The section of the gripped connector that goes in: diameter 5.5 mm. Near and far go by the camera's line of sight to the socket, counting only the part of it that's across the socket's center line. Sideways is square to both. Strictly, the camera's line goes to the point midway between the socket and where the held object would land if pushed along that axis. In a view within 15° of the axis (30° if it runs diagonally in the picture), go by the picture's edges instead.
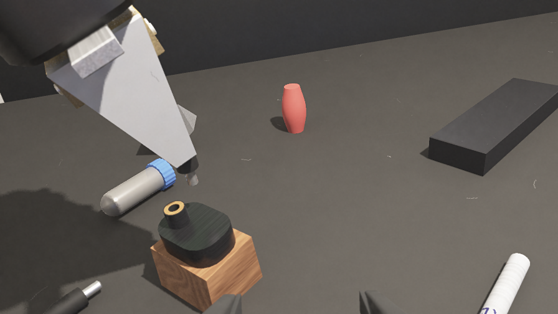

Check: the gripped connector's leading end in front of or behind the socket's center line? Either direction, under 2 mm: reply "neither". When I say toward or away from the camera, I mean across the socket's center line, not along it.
Behind

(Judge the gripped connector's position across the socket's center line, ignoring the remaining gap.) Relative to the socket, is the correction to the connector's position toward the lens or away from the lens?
Toward the lens

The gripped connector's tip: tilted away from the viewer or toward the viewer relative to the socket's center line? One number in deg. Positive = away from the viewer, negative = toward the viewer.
0

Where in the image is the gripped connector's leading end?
(193, 184)

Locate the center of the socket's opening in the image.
(173, 207)

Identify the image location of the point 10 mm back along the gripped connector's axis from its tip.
(188, 168)

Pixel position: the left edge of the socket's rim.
(168, 210)

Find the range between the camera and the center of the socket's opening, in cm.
24.8 cm

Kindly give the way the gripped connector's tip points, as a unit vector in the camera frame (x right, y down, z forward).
[0.17, 0.82, 0.55]

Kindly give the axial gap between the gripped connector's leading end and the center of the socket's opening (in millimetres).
8.0 mm

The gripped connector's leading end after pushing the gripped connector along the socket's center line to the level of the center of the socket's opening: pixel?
(197, 195)
